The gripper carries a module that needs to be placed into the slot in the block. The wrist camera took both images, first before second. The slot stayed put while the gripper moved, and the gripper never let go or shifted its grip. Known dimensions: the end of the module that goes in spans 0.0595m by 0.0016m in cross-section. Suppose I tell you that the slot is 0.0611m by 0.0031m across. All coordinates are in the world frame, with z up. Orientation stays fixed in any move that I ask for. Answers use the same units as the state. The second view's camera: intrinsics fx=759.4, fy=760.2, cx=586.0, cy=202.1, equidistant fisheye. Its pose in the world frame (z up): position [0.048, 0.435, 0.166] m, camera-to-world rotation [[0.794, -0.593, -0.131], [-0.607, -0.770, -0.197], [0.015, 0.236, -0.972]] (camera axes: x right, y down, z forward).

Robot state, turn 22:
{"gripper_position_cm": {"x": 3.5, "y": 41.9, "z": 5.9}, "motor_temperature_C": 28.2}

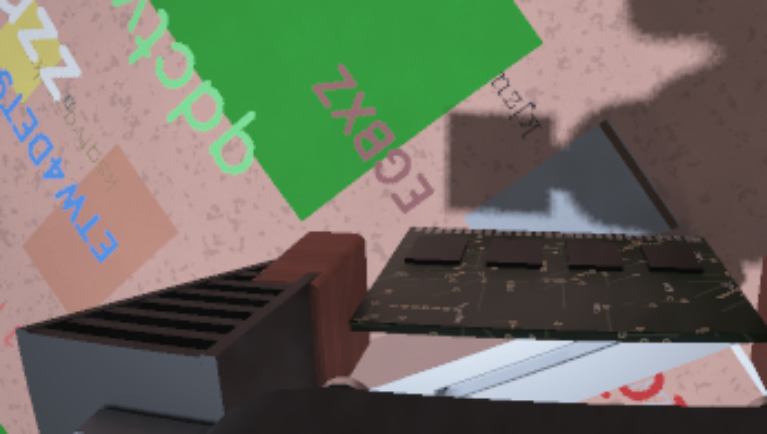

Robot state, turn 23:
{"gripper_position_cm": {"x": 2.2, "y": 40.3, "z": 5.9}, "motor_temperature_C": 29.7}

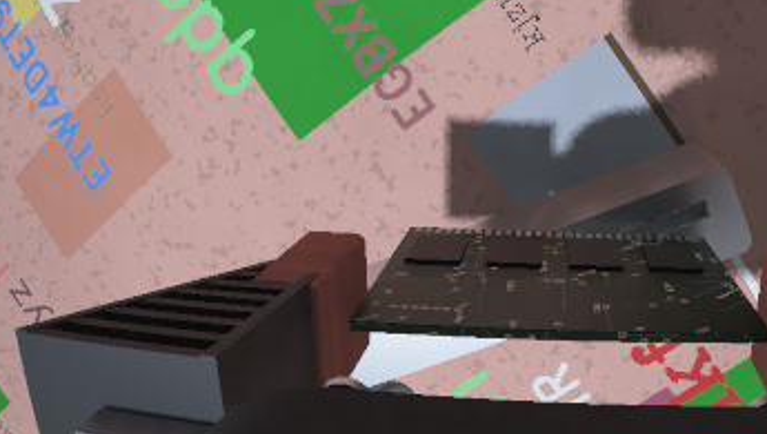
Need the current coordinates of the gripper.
{"x": 2.2, "y": 40.3, "z": 5.9}
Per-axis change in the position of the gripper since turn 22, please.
{"x": -1.3, "y": -1.6, "z": 0.0}
